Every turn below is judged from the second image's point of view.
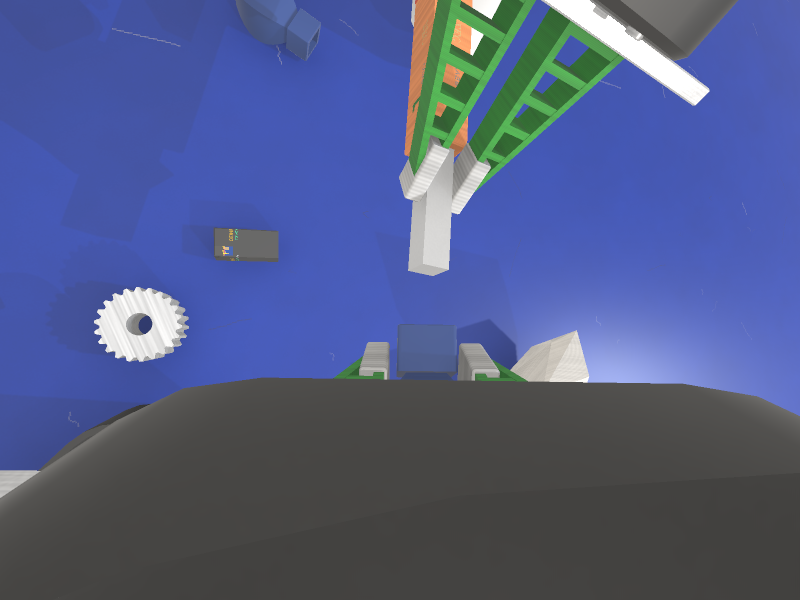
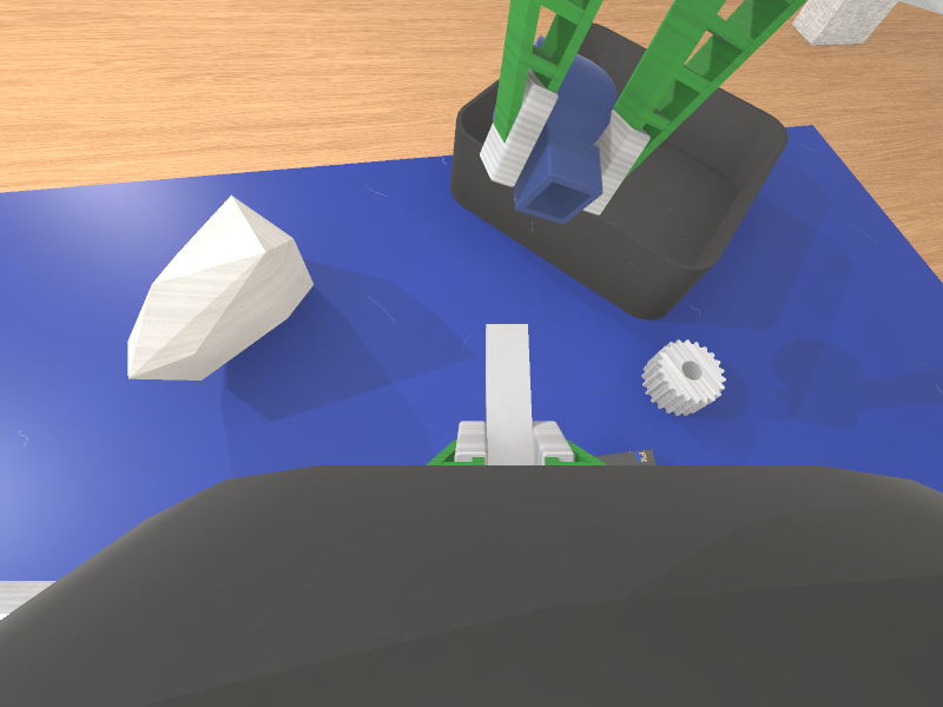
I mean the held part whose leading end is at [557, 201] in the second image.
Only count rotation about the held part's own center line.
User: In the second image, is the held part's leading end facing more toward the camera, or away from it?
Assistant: Toward
